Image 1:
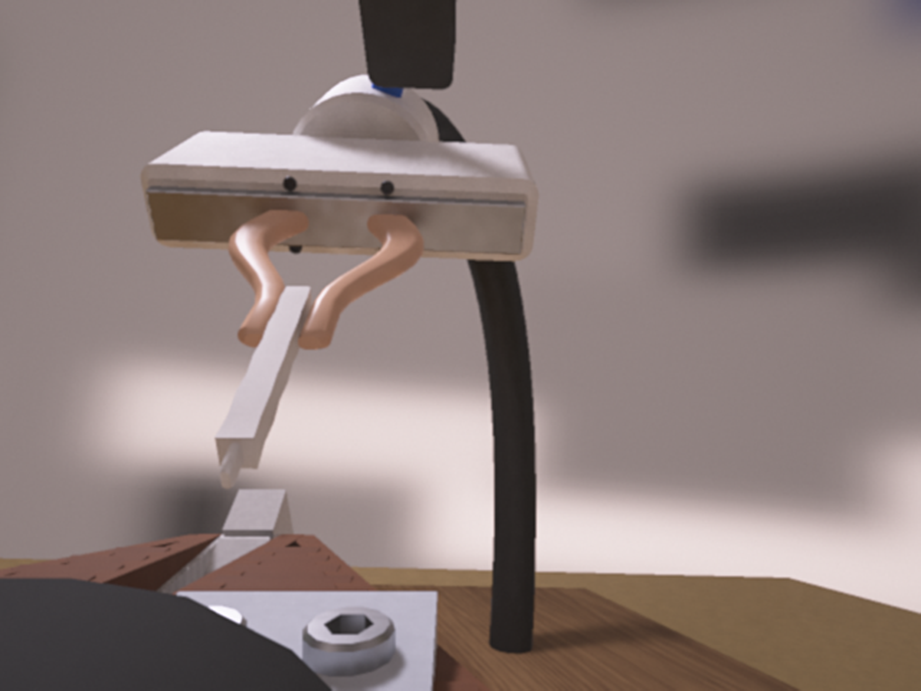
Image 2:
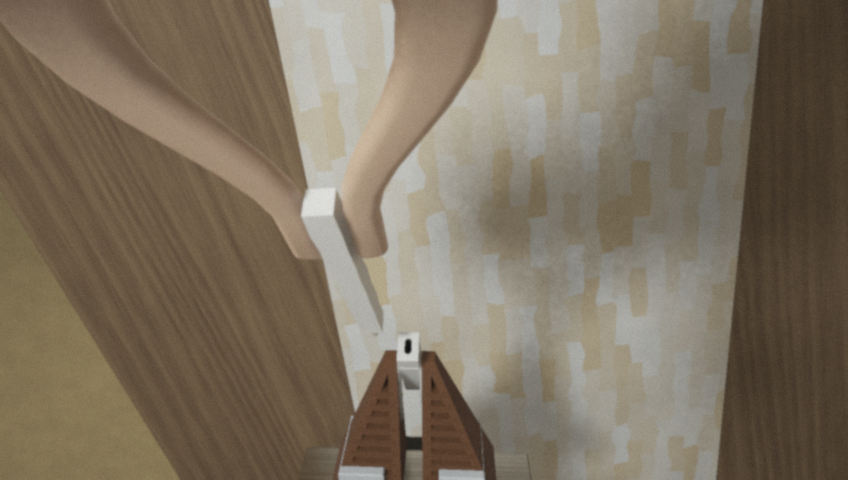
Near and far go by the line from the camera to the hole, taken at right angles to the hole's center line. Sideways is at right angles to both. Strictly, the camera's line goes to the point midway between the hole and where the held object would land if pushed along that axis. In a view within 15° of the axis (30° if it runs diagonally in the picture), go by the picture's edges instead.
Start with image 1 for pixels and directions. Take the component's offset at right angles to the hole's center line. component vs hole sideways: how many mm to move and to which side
8.0 mm, right
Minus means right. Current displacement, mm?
8.0 mm
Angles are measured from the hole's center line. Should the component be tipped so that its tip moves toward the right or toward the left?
Its tip should move toward the left.
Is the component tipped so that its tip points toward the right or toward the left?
Its tip points toward the right.
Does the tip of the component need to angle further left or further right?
Further left
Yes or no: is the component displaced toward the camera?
No
